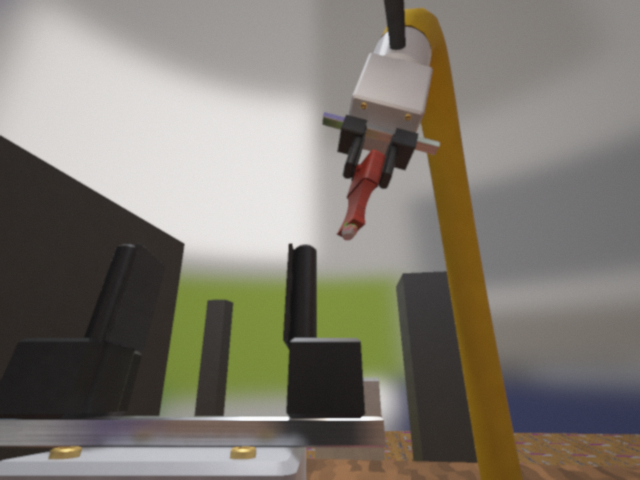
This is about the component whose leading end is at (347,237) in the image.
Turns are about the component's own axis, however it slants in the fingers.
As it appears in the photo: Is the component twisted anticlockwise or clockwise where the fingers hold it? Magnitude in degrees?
clockwise, 17.9°
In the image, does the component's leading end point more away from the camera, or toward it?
toward
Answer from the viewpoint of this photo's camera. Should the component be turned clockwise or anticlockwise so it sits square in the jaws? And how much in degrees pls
anticlockwise, 17.9°
